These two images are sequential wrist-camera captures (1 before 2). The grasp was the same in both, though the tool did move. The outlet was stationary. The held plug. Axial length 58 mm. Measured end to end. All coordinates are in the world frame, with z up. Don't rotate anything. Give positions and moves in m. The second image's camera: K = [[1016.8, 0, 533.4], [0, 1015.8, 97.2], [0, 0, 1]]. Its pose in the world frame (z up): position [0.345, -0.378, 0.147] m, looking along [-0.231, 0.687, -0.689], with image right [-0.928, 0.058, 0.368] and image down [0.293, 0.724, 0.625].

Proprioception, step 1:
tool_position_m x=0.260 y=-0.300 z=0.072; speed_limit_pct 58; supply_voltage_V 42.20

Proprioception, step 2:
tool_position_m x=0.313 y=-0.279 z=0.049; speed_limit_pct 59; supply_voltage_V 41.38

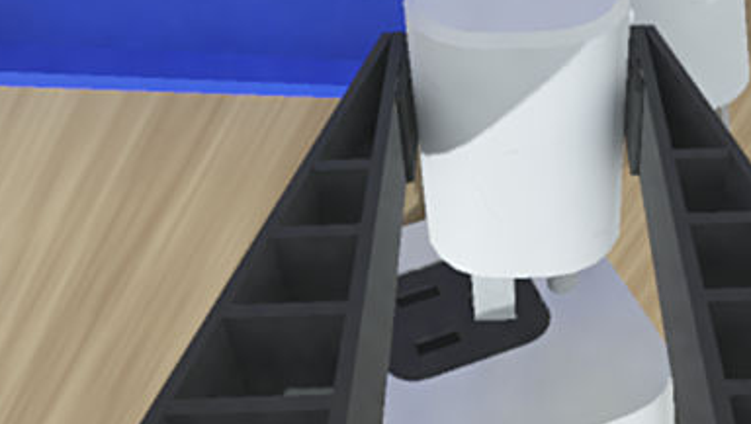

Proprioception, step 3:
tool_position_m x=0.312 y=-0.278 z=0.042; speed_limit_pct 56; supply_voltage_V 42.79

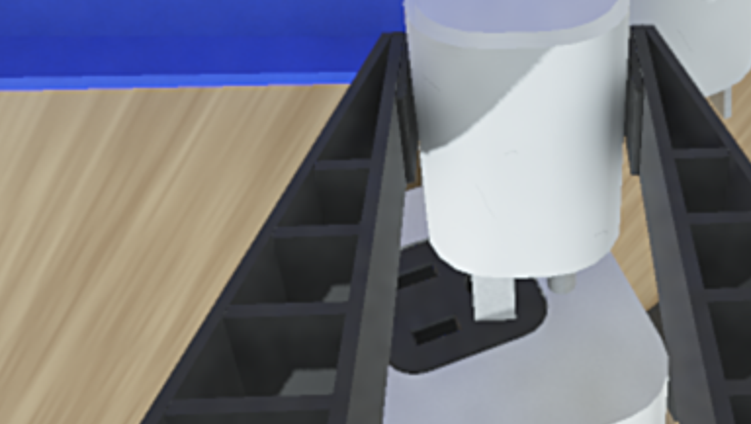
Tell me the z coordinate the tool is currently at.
0.042
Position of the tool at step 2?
x=0.313 y=-0.279 z=0.049
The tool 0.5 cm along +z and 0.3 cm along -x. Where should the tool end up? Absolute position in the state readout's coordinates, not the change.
x=0.309 y=-0.278 z=0.047
